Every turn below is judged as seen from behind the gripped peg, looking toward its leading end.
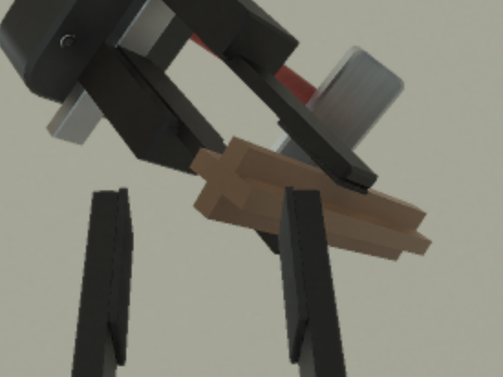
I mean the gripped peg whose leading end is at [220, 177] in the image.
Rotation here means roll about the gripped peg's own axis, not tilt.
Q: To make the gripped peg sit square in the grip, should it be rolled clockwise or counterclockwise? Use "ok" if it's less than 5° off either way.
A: counterclockwise
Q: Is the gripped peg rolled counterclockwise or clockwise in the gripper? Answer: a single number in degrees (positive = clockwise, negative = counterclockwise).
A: 10
